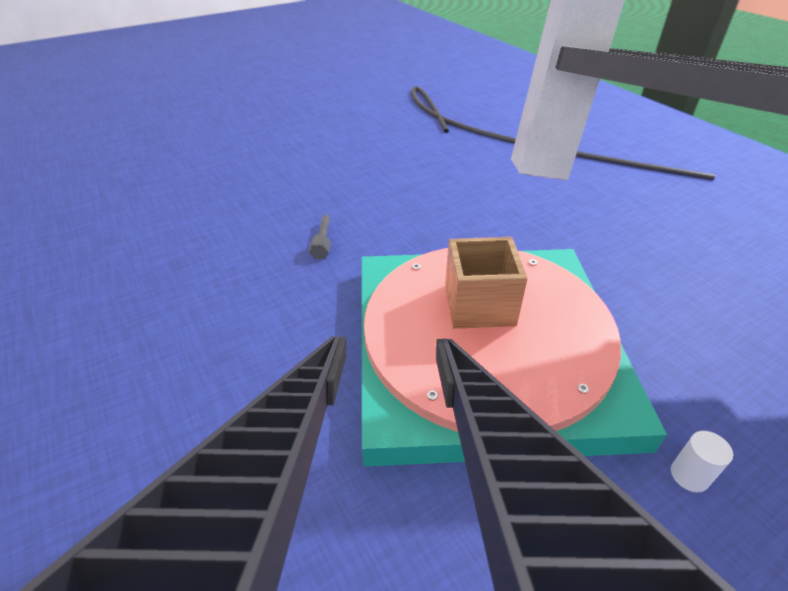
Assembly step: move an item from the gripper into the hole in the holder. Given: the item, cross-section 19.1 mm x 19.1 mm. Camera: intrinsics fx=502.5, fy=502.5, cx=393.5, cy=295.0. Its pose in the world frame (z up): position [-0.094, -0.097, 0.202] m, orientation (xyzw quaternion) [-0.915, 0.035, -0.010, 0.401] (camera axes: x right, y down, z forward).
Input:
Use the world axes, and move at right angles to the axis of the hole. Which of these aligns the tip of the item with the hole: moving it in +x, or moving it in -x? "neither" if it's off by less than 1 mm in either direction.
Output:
-x
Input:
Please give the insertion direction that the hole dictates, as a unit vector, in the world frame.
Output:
[0.00, 0.00, -1.00]
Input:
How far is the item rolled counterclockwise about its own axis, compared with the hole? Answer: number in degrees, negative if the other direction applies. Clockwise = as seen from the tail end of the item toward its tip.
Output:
-5
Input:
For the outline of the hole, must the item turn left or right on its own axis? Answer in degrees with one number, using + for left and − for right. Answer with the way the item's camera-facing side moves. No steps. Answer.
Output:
-5
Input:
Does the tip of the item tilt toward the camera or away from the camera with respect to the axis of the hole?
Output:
Toward
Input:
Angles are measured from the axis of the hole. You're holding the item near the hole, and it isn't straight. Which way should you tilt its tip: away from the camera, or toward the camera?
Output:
away
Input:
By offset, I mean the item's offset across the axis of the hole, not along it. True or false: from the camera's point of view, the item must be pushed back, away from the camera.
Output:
True
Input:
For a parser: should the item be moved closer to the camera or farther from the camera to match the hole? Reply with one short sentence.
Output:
It should be moved farther from the camera.
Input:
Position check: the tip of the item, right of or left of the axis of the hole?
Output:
Right
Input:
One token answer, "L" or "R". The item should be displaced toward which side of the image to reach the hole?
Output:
L
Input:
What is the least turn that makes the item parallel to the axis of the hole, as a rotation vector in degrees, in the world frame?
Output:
[11, -9, 0]
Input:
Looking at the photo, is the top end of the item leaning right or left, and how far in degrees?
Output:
Right, 5°
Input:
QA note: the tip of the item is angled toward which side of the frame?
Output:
Left
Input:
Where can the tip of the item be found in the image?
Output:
(538,170)
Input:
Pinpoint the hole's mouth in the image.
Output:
(486,257)
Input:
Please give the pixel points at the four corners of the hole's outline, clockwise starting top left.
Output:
(455,242), (507,240), (519,273), (463,275)
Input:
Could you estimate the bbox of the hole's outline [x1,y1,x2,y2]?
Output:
[455, 240, 519, 275]
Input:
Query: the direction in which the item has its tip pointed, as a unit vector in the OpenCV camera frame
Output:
[-0.13, 0.85, 0.51]
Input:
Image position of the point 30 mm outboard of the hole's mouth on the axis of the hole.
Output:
(494,203)
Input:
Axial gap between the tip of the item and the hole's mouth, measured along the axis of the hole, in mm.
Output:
49.0 mm
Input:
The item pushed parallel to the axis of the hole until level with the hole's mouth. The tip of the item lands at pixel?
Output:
(518,264)
